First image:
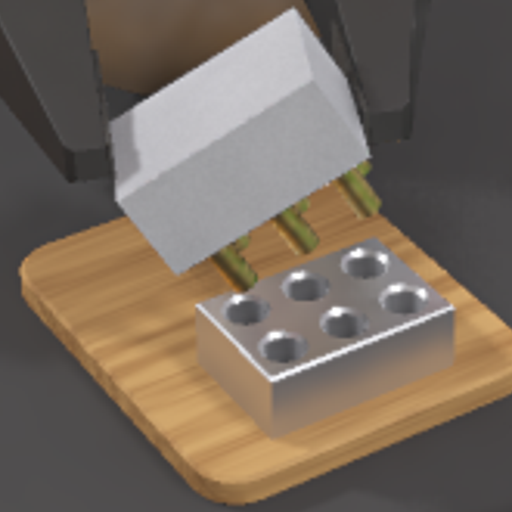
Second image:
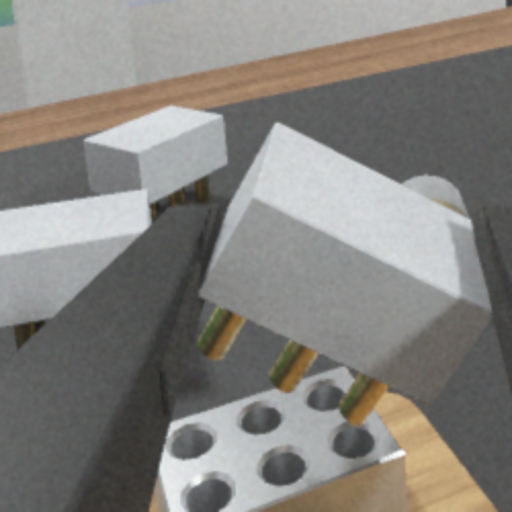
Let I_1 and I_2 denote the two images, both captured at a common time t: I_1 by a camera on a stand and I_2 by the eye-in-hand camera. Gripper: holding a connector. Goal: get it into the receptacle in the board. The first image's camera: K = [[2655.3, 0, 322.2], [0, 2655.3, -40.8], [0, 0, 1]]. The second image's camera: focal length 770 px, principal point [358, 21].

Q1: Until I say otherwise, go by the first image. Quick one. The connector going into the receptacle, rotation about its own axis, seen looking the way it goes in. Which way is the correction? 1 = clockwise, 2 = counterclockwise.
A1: 2
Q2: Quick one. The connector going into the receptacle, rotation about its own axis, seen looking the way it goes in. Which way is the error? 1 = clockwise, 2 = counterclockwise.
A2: 1
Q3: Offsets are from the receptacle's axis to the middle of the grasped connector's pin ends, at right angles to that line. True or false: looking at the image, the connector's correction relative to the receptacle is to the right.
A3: True
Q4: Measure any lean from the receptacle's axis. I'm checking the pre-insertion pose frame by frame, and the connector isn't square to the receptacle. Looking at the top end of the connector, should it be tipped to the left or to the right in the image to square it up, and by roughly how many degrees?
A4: To the right, about 32°
